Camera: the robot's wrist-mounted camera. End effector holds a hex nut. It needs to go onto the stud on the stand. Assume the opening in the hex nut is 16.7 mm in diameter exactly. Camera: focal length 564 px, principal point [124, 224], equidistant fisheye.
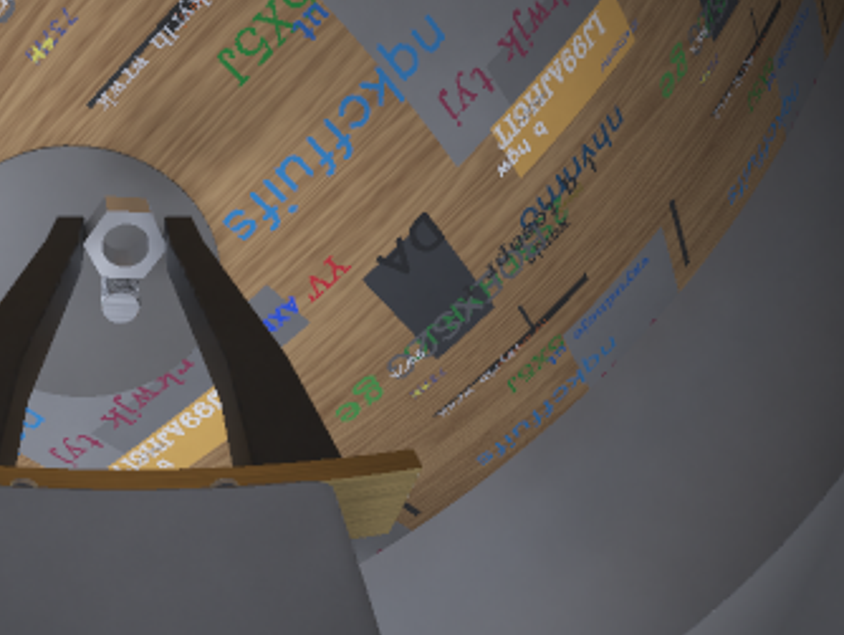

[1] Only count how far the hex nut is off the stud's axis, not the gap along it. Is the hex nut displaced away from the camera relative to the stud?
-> No
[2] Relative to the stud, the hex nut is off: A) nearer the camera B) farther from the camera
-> A
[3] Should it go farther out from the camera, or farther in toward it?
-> Farther out from the camera, 36 mm.
